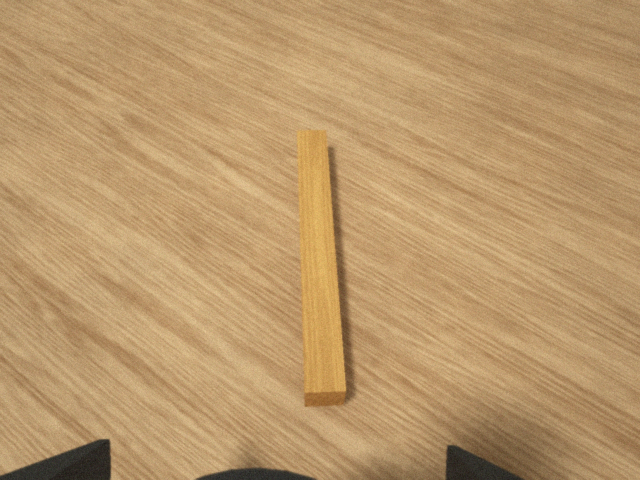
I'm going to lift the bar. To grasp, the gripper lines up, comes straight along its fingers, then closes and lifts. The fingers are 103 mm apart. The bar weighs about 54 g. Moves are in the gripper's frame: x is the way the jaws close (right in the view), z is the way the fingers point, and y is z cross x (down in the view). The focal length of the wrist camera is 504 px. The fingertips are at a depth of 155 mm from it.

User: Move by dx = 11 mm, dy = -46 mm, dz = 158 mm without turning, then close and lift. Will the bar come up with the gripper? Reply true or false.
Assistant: true

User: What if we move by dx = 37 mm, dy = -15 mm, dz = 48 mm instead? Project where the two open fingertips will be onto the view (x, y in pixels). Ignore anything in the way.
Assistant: (253, 362) and (510, 367)

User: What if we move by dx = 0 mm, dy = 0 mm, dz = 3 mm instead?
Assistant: (114, 454) and (443, 460)
